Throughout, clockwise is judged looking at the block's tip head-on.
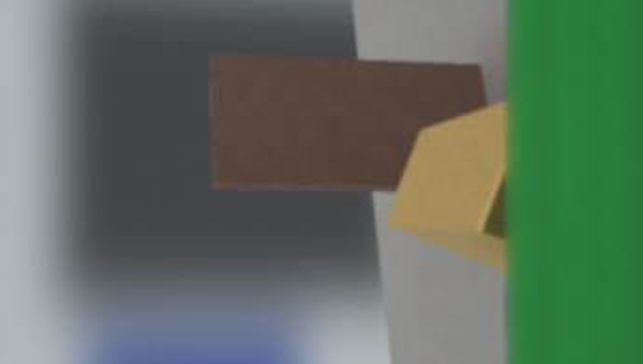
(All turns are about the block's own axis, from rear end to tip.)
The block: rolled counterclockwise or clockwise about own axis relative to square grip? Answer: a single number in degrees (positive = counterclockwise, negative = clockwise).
22
